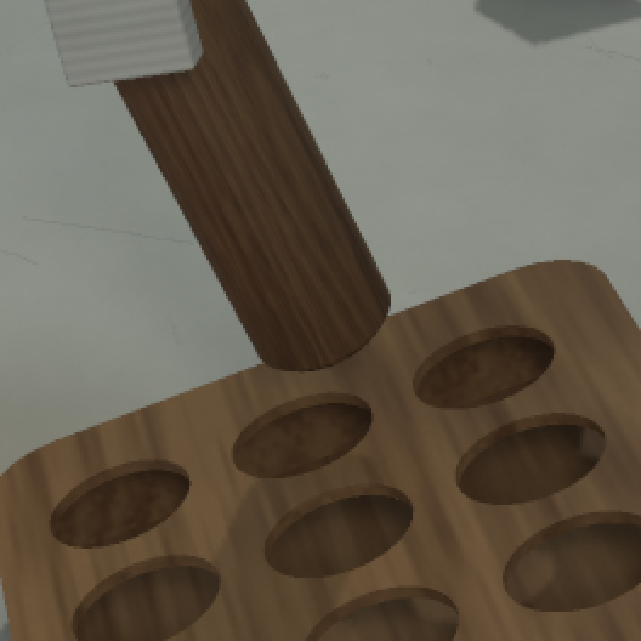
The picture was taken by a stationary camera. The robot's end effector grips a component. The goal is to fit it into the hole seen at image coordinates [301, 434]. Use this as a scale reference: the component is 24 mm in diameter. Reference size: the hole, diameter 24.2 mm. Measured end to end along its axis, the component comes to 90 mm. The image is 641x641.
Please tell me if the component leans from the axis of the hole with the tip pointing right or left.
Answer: Right
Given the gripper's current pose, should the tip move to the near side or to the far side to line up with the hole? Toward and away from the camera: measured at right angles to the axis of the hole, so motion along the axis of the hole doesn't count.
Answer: Near side
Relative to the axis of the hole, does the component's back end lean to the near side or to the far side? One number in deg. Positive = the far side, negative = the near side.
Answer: -5
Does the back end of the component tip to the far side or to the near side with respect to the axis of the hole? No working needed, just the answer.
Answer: Near side
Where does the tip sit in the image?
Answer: (327, 330)
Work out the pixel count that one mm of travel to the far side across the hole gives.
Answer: 3.0
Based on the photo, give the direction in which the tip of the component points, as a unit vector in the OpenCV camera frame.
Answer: [0.39, 0.77, 0.51]
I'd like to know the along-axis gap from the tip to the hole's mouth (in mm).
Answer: 12.7 mm
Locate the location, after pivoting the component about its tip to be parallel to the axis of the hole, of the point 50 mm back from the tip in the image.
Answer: (232, 65)
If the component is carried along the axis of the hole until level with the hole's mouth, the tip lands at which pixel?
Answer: (350, 394)
